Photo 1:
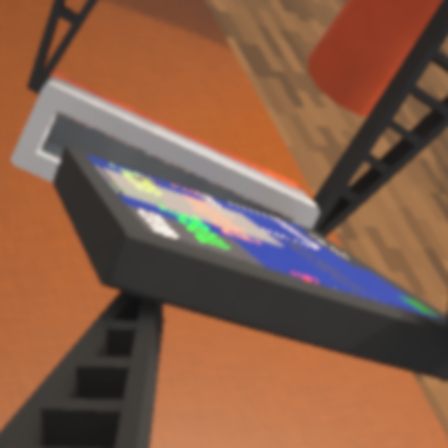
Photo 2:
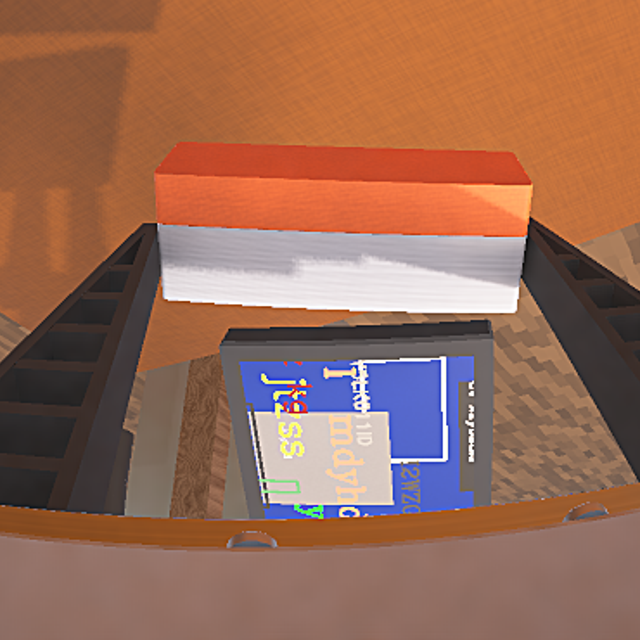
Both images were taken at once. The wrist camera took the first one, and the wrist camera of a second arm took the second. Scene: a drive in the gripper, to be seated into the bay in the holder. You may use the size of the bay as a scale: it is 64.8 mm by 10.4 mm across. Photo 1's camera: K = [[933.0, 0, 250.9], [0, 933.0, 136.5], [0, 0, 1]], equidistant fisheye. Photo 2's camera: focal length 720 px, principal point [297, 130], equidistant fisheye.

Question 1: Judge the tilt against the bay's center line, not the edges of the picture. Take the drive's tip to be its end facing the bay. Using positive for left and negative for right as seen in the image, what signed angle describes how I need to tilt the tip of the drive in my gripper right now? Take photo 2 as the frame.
-7°
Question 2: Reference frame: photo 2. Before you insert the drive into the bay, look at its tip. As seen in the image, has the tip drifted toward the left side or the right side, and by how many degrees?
The left side, 7 degrees
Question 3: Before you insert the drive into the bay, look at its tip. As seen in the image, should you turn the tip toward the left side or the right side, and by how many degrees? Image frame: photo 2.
The right side, 7 degrees
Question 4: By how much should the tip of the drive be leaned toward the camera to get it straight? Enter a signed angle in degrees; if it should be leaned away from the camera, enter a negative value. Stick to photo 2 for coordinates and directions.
5°
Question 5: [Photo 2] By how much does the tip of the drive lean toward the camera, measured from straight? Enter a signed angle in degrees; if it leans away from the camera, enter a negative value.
-5°
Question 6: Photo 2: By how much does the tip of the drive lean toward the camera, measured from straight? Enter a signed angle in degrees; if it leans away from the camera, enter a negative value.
-5°
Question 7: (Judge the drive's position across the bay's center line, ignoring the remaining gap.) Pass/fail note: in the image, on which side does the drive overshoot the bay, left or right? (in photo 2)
Right
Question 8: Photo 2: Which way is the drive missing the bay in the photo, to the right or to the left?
It's missing it to the right.
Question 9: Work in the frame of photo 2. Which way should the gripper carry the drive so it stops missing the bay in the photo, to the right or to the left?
It should carry it to the left.
